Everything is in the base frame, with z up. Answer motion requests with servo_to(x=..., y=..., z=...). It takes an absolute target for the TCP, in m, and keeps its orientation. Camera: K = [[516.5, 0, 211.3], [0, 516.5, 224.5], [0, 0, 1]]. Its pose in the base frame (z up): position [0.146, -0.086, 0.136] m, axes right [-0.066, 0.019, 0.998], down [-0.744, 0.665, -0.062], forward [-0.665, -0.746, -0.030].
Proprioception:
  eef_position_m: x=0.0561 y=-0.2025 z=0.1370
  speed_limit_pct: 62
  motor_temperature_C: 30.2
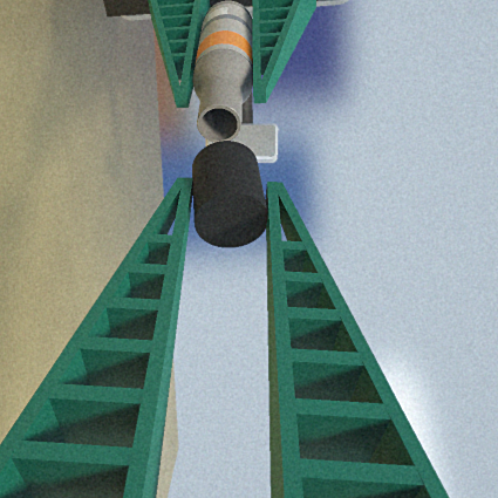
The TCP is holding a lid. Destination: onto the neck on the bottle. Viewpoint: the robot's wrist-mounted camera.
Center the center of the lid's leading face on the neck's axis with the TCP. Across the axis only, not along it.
servo_to(x=0.0580, y=-0.2027, z=0.1344)
